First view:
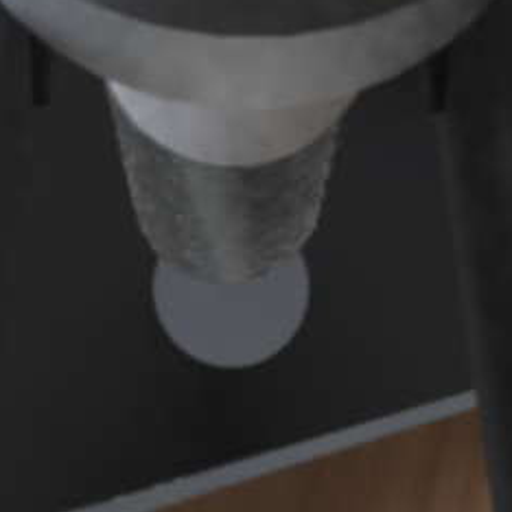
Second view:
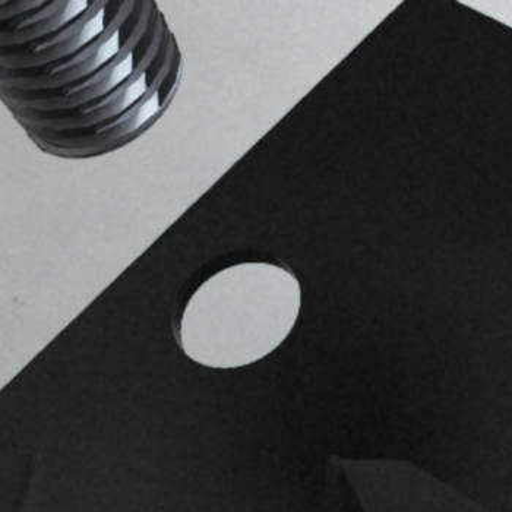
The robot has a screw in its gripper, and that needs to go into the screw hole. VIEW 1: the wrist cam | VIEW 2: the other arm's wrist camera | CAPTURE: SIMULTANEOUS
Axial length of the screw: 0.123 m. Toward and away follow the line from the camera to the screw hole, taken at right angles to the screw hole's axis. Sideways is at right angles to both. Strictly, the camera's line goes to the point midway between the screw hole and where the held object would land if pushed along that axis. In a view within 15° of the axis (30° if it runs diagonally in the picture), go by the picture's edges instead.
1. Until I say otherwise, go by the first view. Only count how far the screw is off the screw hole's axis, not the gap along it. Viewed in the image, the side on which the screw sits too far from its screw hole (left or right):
Left

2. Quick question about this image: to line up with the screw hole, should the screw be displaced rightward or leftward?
It should be displaced rightward.

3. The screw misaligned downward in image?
No
